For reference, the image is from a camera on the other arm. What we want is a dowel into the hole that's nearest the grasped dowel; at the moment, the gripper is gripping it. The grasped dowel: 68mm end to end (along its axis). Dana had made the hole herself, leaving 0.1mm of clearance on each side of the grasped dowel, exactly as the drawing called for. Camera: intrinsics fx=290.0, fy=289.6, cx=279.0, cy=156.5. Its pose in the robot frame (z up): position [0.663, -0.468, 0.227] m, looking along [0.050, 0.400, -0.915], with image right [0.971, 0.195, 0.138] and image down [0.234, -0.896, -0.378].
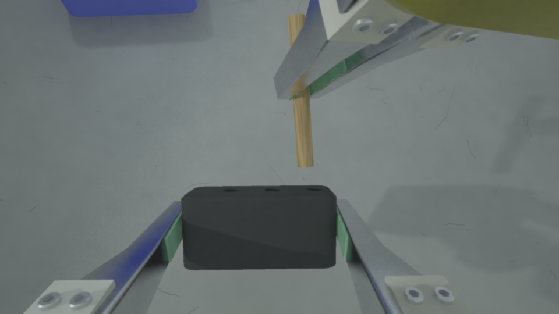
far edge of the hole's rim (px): (314, 187)
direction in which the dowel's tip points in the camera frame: [0.07, 0.99, 0.12]
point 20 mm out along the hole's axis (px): (314, 148)
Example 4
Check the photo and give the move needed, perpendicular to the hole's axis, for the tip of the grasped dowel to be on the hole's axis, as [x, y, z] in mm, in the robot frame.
[4.4, 1.3, -0.1]
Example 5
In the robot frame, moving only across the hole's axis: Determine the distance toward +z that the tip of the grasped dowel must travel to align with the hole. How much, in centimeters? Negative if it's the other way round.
-0.01
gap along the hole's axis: 1.13 cm
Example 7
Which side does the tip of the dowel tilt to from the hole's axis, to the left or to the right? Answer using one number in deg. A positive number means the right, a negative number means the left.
3
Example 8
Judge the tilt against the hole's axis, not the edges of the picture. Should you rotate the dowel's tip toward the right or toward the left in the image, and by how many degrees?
Toward the left, 3°
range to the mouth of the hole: 14.3 cm
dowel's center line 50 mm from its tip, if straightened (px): (305, 59)
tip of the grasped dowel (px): (305, 166)
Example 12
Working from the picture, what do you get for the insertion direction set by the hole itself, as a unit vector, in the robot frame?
[0.25, -0.85, -0.46]
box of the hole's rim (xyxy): [306, 187, 323, 190]
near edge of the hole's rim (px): (314, 190)
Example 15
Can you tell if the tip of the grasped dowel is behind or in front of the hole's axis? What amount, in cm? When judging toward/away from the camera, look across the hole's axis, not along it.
Unclear from this view: somewhere between 0.40 cm in front and 0.70 cm behind. A closer look or another angle would help.
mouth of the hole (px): (314, 189)
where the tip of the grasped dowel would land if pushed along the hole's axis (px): (305, 189)
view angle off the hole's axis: 79°
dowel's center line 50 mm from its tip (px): (299, 59)
